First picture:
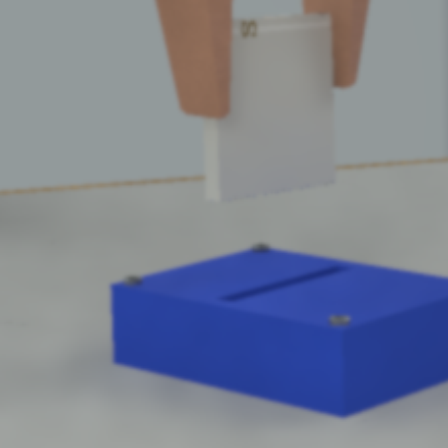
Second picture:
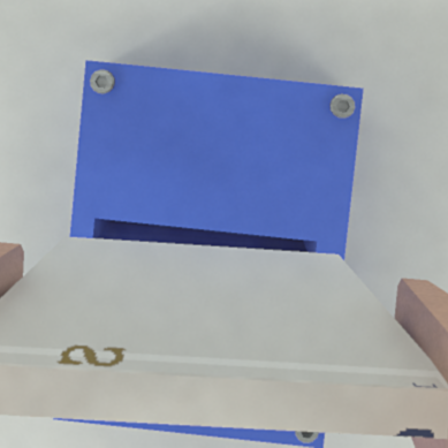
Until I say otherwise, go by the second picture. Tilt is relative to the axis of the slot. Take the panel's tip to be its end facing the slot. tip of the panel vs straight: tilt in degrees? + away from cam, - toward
+3°
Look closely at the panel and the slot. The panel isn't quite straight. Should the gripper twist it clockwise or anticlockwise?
clockwise
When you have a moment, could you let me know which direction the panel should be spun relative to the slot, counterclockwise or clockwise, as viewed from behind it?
Clockwise
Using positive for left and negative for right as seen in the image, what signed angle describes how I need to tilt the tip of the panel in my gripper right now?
-2°
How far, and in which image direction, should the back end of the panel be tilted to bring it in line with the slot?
2° to the left
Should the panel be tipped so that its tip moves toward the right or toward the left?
Its tip should move toward the right.
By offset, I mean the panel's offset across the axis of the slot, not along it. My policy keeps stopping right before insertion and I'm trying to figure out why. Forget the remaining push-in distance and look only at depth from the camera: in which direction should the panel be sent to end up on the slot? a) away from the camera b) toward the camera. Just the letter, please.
a
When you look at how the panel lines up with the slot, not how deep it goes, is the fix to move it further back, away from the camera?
Yes
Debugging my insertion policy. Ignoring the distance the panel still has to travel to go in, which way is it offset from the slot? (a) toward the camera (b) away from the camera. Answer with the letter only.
a
